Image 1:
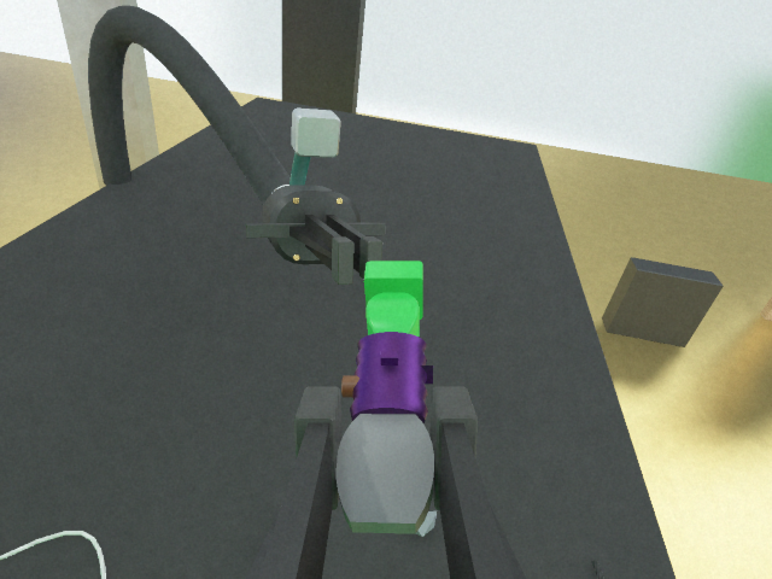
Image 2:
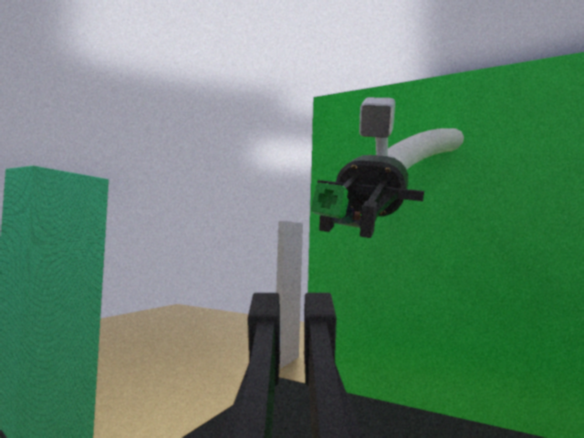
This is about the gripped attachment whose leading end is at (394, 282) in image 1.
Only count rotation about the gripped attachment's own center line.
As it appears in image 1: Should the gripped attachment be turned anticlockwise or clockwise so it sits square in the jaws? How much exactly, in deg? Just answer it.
2.5 degrees clockwise
